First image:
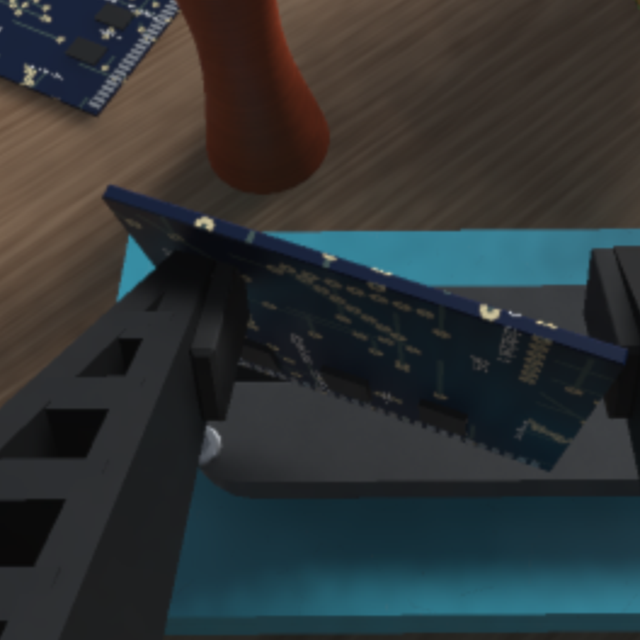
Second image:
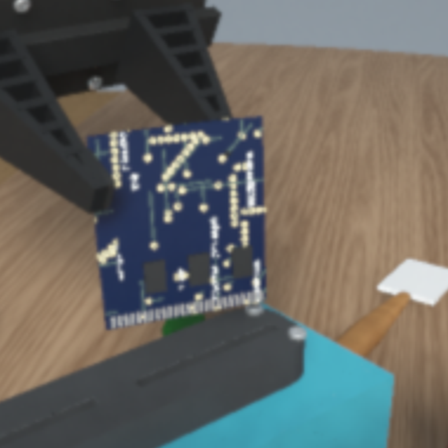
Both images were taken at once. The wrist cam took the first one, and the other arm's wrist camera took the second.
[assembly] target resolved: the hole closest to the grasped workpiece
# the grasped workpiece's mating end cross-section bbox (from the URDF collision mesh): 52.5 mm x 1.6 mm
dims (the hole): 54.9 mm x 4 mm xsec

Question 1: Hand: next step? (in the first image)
Swing the grasped workpiece's top 3° farther from the camera, pivoting on its leading end. Roll it 19° counterclockwise, as seen from its top. Shift the grasped workpiece 9.7 mm farther from the camera. Then push it straight in.

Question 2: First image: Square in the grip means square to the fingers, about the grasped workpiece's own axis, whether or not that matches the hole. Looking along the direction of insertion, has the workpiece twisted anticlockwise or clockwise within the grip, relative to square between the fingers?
clockwise

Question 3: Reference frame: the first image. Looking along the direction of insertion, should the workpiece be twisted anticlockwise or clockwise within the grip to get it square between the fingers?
anticlockwise
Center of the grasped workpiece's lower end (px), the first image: (384, 409)
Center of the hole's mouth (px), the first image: (379, 369)
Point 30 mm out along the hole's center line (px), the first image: (369, 300)
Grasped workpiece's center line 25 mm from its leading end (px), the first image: (374, 366)
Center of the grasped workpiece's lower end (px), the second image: (187, 314)
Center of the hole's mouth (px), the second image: (210, 352)
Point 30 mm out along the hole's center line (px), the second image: (208, 265)
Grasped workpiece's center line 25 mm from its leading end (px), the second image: (182, 239)
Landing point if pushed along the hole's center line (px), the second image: (188, 342)
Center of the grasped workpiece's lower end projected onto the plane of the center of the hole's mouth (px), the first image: (387, 427)

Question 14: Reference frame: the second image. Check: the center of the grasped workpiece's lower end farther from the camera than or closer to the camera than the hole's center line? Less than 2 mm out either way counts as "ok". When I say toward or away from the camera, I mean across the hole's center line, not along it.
Farther
